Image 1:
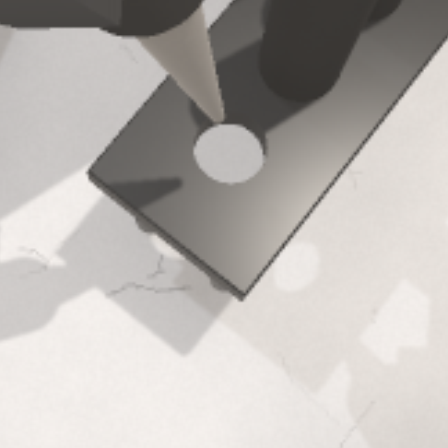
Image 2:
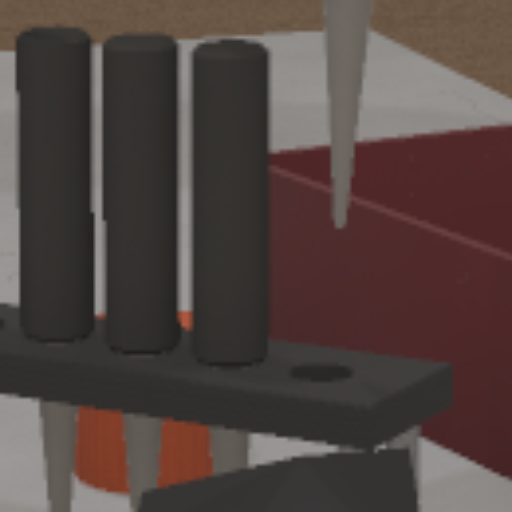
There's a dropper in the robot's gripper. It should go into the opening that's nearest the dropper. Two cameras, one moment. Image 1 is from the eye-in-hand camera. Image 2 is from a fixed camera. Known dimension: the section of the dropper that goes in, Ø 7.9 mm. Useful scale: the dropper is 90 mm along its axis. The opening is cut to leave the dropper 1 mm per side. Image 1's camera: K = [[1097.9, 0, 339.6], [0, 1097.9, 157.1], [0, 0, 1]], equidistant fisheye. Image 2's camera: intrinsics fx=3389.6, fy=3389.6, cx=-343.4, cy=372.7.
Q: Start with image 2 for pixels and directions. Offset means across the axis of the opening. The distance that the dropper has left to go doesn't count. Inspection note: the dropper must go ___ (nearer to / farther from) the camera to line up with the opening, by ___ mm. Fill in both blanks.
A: Farther from, 2 mm

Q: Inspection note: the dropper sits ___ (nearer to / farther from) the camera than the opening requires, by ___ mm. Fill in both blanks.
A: Nearer to, 2 mm

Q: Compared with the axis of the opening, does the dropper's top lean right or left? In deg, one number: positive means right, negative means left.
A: 1

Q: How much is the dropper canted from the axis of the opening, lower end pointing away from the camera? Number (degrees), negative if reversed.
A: 10

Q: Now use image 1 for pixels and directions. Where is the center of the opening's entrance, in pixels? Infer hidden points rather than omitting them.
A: (230, 147)

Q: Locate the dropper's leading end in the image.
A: (217, 116)

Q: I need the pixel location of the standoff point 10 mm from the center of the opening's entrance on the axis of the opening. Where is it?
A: (234, 128)

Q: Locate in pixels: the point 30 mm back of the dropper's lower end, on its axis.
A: (170, 23)

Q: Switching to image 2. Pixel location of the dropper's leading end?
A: (339, 225)

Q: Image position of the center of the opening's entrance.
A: (320, 372)

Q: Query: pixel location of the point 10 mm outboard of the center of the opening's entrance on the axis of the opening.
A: (321, 307)

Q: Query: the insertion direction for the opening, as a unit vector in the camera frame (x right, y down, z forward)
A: [0.04, 0.96, 0.26]

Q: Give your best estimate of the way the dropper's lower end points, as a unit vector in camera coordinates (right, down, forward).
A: [0.05, 0.90, 0.43]

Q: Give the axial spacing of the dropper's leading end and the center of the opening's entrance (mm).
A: 23 mm

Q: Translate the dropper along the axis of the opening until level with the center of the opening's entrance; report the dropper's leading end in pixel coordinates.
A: (338, 376)

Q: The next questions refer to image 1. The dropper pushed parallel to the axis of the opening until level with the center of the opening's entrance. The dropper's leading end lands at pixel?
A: (211, 161)

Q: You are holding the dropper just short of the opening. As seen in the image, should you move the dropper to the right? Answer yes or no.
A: Yes

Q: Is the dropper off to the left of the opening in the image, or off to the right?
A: It's off to the left.
